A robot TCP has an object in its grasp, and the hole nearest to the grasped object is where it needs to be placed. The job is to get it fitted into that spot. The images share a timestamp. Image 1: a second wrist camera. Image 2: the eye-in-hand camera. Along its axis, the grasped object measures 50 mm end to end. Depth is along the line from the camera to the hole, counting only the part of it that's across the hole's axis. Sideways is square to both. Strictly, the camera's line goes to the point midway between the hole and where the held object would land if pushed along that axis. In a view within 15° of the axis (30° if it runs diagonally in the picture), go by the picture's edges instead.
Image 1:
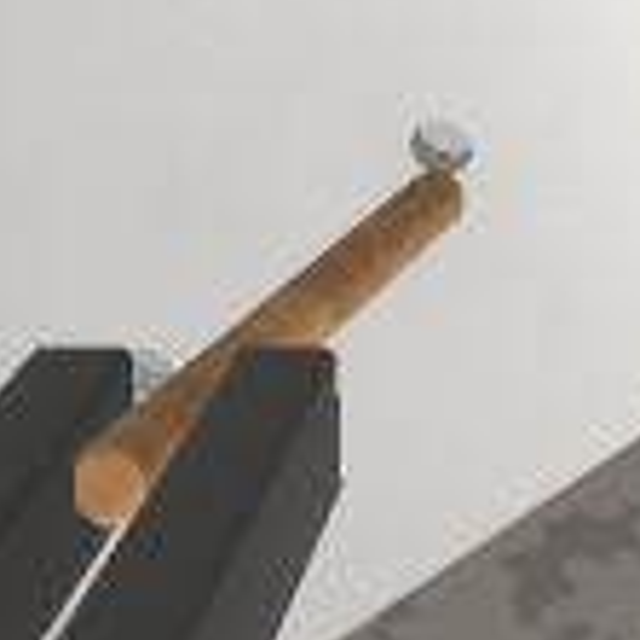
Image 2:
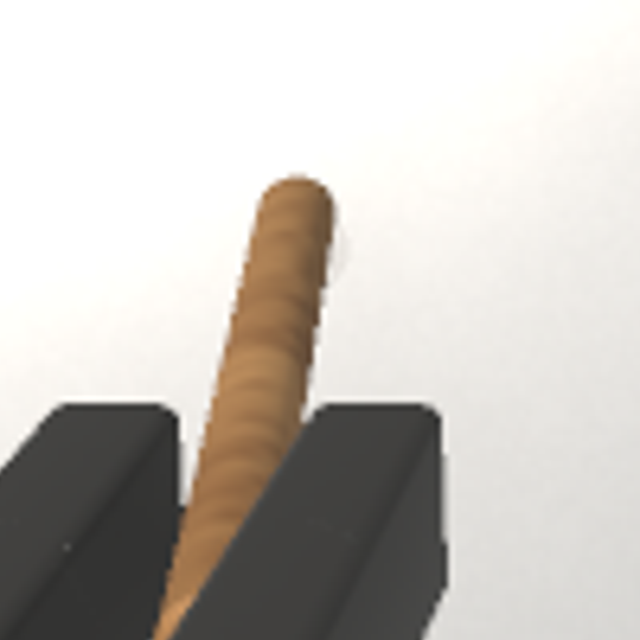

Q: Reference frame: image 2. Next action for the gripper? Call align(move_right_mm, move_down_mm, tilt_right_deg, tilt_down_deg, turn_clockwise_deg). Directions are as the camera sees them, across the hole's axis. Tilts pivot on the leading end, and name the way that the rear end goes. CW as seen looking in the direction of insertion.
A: align(0.2, 2.6, -6, -16, 0)
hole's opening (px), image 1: (441, 147)
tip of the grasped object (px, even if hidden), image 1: (438, 197)
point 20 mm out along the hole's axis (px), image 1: (371, 309)
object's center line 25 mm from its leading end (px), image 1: (301, 315)
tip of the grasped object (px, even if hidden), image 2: (297, 210)
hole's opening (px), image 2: (308, 251)
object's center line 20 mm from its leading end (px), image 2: (269, 347)
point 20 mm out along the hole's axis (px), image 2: (242, 288)
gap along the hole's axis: 3 mm
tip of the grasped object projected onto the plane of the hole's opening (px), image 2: (305, 206)
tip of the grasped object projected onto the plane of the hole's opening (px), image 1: (446, 177)
